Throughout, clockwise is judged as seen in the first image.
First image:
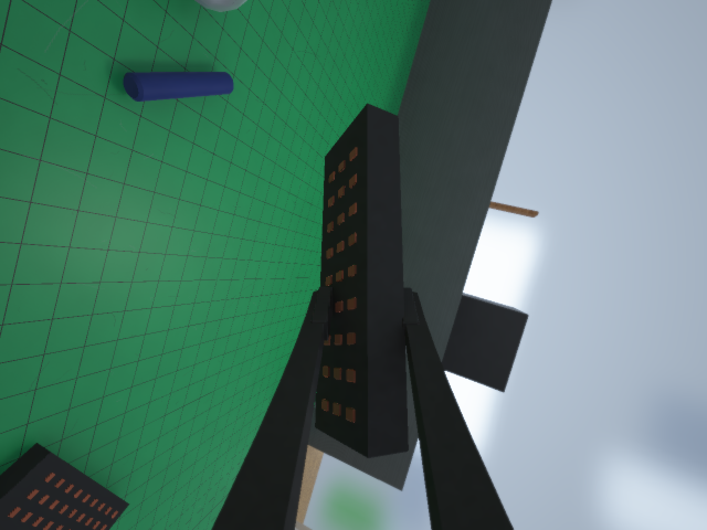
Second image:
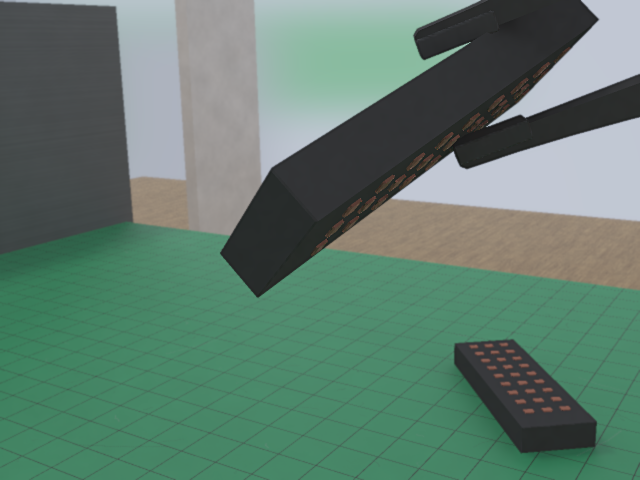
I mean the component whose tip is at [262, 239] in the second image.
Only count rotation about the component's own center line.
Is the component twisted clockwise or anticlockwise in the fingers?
Clockwise

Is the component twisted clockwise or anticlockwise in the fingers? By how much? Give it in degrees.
Clockwise, 30°
